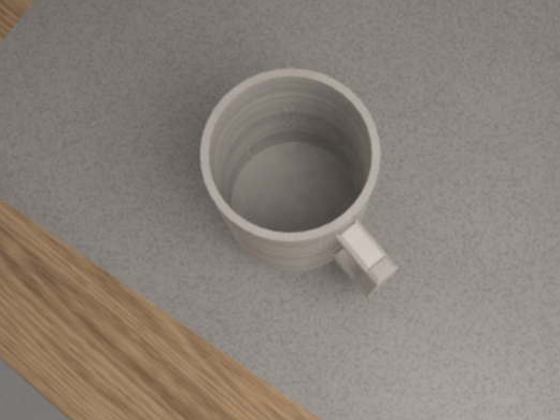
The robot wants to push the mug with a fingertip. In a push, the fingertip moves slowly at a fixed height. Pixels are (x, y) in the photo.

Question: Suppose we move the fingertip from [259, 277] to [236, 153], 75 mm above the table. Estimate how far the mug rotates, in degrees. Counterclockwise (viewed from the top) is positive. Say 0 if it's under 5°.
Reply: -43

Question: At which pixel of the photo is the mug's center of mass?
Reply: [301, 194]
